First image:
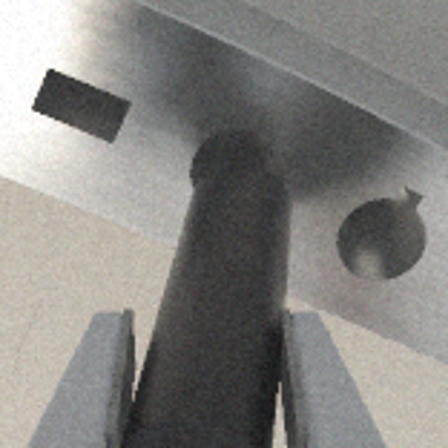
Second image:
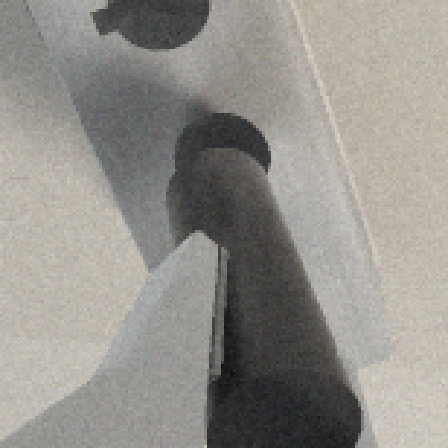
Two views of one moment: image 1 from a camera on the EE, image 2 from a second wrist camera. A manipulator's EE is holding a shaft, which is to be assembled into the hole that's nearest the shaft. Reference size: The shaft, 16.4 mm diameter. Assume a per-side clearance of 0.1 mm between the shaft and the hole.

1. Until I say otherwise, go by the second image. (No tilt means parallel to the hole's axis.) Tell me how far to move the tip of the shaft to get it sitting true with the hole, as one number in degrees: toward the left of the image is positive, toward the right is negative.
-9°
